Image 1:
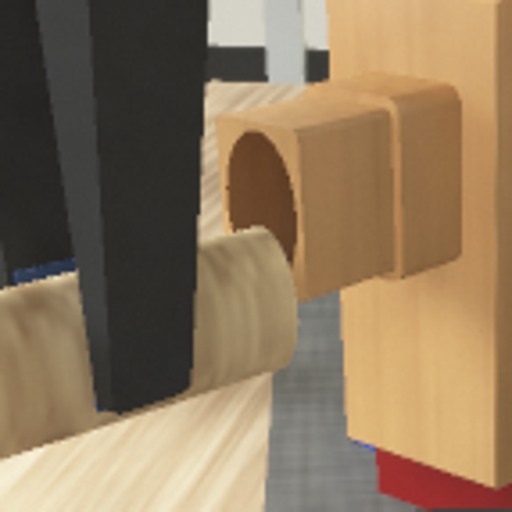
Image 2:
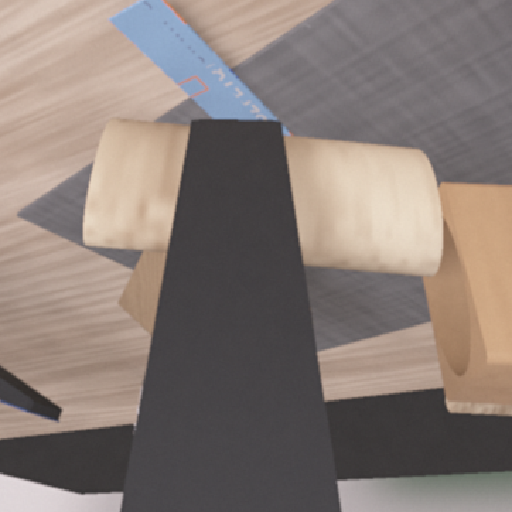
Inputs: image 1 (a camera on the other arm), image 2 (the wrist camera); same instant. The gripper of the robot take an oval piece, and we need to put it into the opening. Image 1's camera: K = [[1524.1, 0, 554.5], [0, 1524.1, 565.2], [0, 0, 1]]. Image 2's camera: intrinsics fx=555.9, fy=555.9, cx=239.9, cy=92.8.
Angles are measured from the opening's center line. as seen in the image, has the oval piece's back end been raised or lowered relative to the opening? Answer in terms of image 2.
it's been raised.
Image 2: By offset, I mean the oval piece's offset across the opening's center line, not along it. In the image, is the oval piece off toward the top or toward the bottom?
Top
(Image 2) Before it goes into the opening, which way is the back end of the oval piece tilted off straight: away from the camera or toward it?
The back end is tilted 4.4° toward the camera.
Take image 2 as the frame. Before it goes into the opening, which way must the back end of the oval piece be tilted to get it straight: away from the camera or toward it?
The back end must be tilted 4.4° away from the camera.
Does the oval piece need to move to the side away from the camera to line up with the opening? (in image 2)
No
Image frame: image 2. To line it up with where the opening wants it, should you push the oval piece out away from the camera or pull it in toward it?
Pull in
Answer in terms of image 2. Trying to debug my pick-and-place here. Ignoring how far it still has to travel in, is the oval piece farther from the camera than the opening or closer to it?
Farther
